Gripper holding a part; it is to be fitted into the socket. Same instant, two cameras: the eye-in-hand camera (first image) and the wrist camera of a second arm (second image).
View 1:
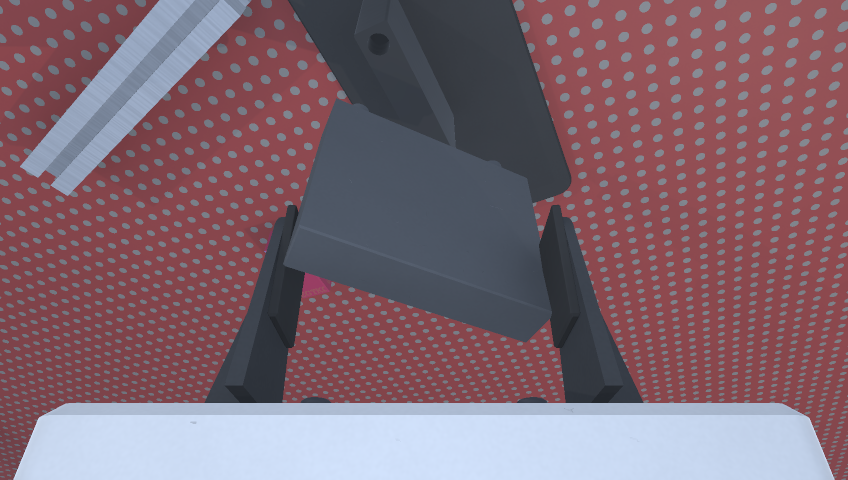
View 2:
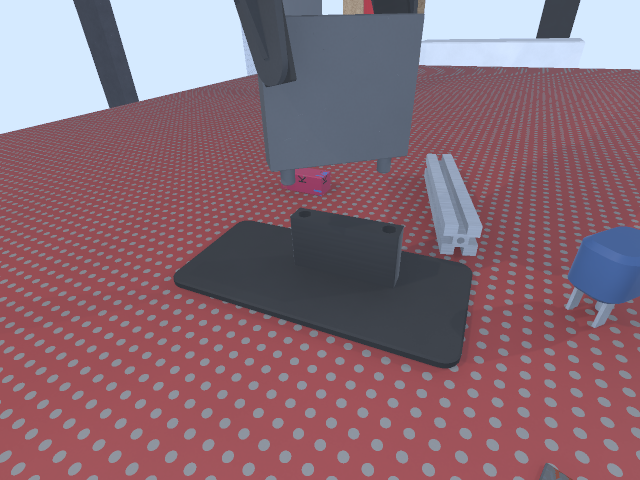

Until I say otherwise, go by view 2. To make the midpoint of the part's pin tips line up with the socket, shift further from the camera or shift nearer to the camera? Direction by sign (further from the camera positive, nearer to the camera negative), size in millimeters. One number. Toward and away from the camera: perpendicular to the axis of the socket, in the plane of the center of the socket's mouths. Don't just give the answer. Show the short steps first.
View 2: leading end at (337, 177), socket at (345, 221)
View 1: leading end at (427, 140), socket at (409, 102)
Let g be the gap along the axis, d the offset away from view 2's camera, and s the offset to the right in view 2
s ≈ -3.6 mm
In view 2 it looks 19.8 mm out along the axis: 0.87 g + 0.49 d + 0.01 s = 19.8
In view 1 it looks 6.1 mm across the axis (right is positive): -0.64 d - 0.76 s = 6.1
Solving: g = 25.8 mm, d = -5.3 mm
Final answer: 5.3
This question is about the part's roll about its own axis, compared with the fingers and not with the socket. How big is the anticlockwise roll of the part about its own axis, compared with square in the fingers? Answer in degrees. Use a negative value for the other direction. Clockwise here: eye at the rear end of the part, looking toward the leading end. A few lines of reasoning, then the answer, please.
Across its leading end, its midline runs from (281, 184) to (389, 170)
Square in the fingers, that would run from (292, 193) to (375, 163)
So it's rolled about 25° clockwise
Final answer: -25
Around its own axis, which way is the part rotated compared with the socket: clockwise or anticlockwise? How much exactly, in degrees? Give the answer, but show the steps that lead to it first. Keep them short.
Across its leading end, its midline runs from (281, 184) to (389, 170)
Matched to the socket, that would run from (287, 169) to (393, 186)
So it's rolled about 40° anticlockwise
Final answer: anticlockwise, 40 degrees
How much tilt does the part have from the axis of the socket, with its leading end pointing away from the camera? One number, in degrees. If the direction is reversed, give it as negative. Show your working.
If it were straight, the part would be seen about 68° from end-on
It's seen about 67° from end-on
Its rear end leans 68 - 67 = 1° nearer to the camera, so its leading end points further from the camera
Final answer: 1
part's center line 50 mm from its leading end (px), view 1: (425, 254)
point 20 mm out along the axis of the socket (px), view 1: (407, 134)
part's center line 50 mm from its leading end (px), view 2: (339, 51)
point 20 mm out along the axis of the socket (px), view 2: (345, 184)
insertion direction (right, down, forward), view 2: [0.04, 0.84, 0.53]
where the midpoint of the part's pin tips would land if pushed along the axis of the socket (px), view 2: (337, 226)
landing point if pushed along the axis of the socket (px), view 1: (427, 99)
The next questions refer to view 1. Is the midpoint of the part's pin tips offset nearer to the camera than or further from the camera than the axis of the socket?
nearer
